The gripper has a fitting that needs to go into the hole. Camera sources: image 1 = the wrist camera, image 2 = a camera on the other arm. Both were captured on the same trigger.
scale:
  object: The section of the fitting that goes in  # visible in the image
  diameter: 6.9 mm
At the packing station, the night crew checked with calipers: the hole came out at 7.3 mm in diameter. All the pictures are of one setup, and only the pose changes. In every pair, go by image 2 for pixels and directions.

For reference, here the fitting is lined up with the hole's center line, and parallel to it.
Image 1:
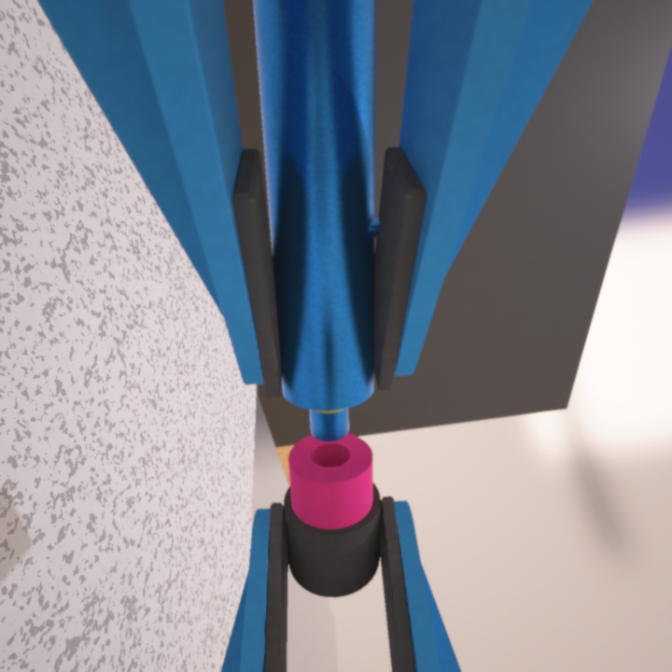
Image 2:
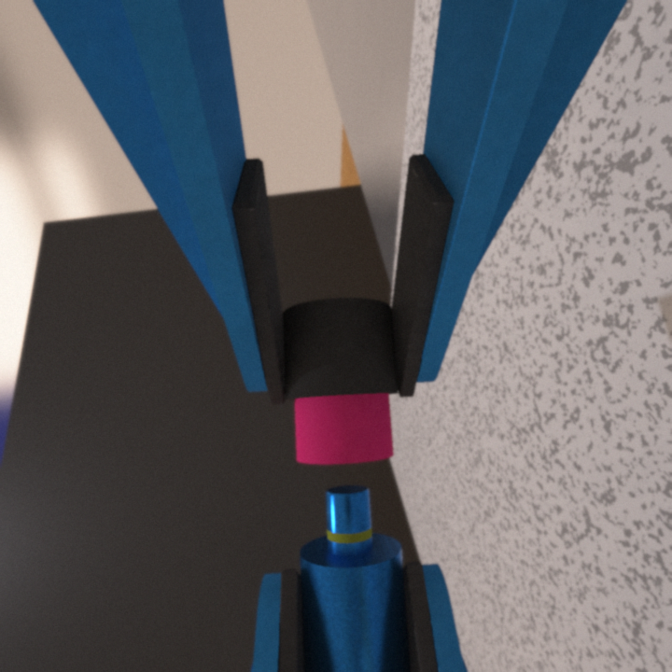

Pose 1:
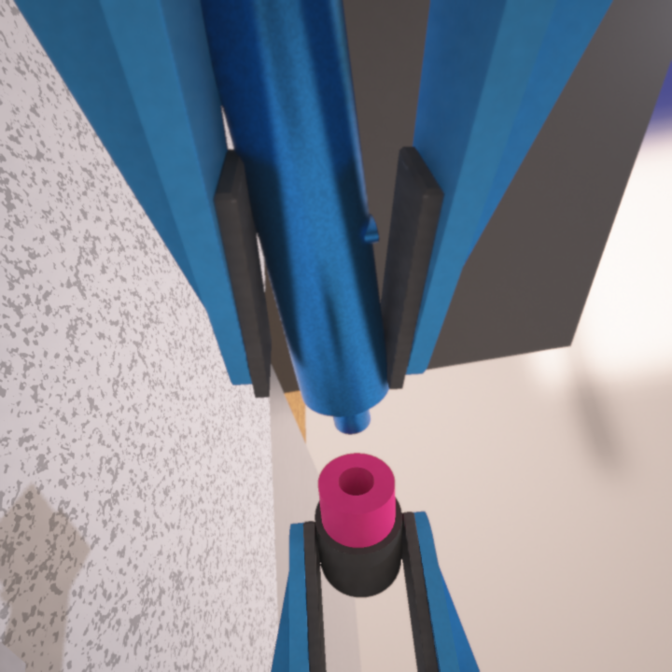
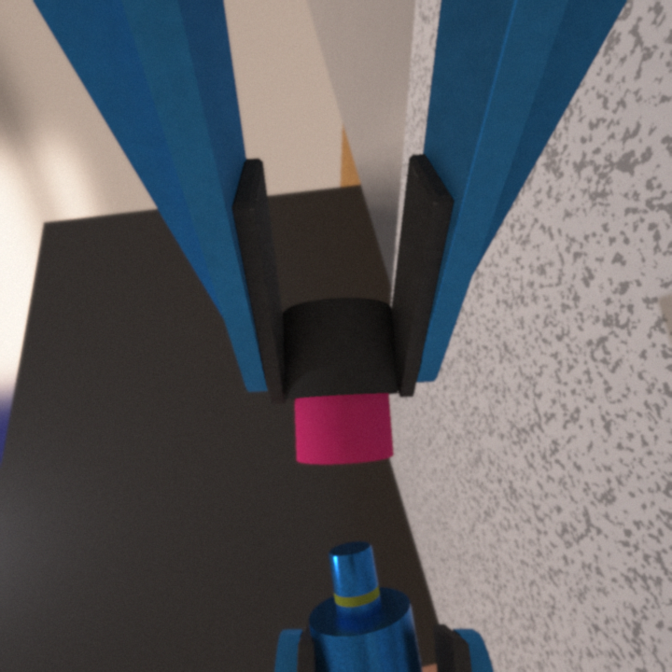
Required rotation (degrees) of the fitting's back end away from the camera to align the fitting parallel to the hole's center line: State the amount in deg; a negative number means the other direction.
+3
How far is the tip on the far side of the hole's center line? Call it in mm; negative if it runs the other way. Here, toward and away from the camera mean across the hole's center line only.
+1.2

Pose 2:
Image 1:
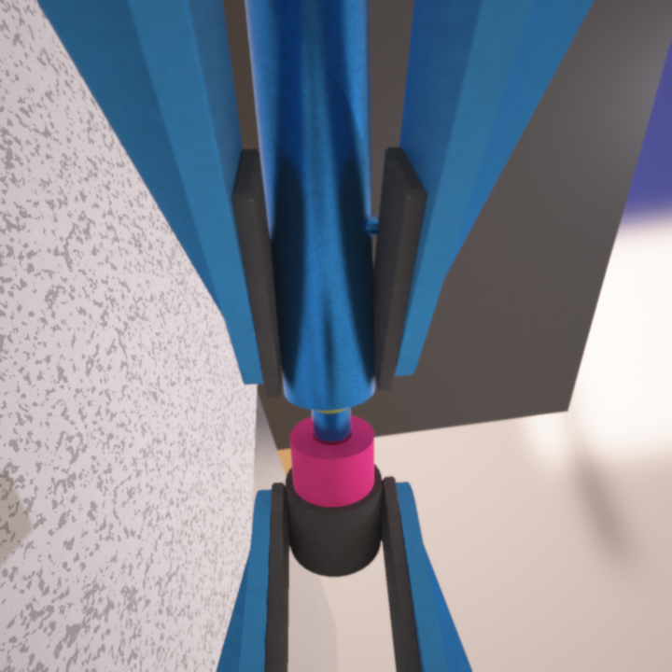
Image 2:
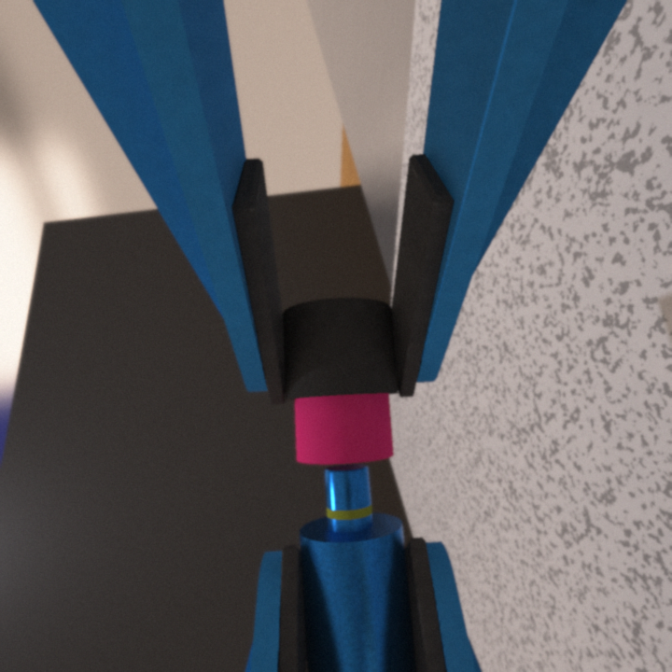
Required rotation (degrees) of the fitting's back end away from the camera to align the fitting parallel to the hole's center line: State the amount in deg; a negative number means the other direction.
+1
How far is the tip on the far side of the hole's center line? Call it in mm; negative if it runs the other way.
-1.3

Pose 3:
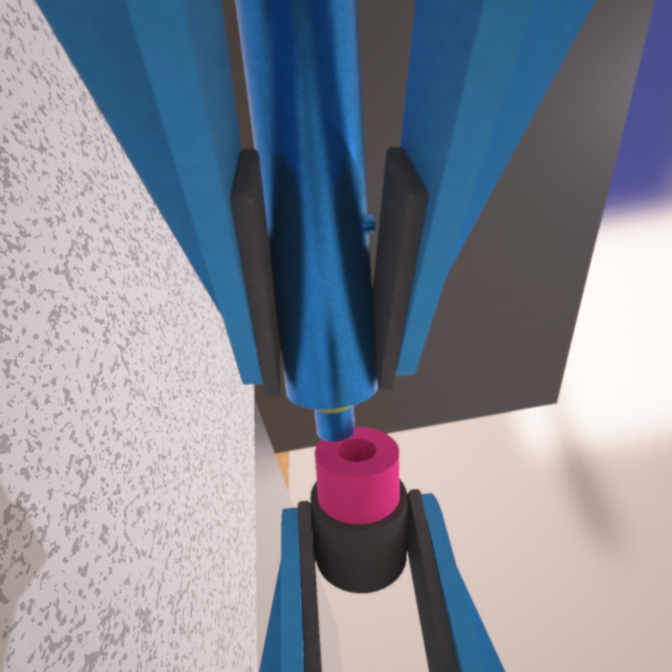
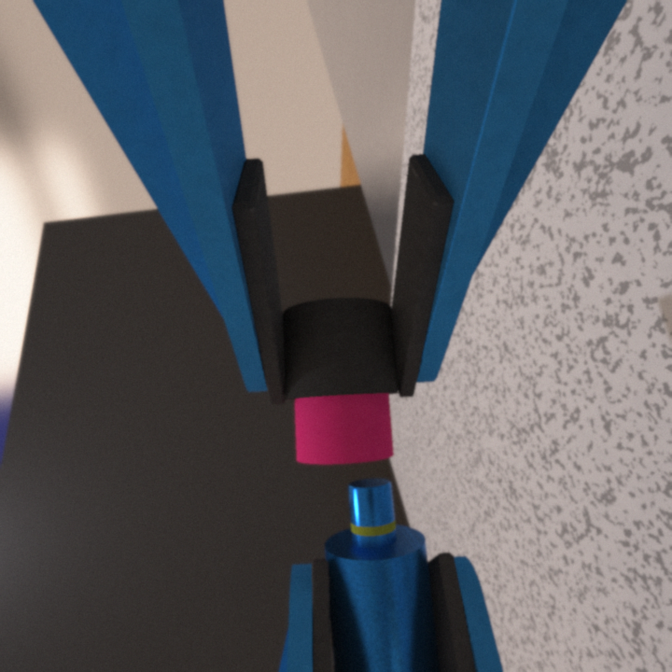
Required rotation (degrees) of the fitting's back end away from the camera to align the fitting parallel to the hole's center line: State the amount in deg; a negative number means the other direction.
-1
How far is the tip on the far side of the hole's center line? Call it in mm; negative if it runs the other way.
+0.2
